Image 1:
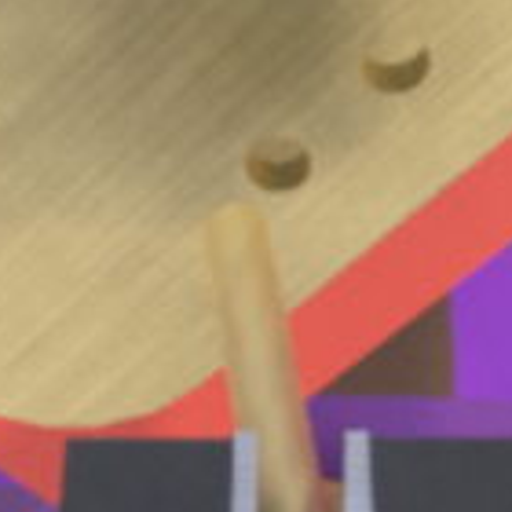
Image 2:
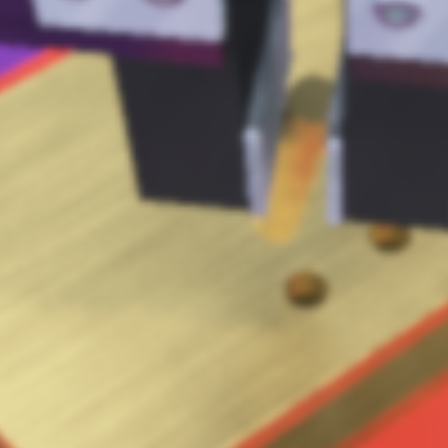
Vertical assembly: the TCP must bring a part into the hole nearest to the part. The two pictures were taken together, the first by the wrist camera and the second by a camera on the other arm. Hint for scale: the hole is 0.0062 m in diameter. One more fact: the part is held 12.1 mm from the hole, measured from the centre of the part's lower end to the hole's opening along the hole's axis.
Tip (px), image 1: (232, 225)
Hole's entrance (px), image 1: (278, 165)
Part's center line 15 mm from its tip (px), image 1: (260, 366)
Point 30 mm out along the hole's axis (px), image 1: (279, 373)
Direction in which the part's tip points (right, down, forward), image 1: [-0.17, -0.86, 0.49]
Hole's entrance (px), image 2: (306, 289)
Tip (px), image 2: (276, 221)
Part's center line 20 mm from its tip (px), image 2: (294, 163)
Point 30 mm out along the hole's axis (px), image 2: (304, 145)
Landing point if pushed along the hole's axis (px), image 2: (278, 276)
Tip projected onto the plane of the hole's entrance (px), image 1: (234, 148)

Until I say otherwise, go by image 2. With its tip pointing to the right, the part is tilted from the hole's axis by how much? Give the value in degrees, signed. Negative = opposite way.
-7

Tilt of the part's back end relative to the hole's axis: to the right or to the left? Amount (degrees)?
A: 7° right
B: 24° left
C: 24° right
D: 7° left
A

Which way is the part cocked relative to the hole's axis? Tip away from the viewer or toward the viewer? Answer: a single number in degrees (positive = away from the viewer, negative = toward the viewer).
+18

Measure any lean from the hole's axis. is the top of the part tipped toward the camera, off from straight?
yes

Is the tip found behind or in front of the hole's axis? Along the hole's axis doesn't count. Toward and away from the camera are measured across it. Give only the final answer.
Behind
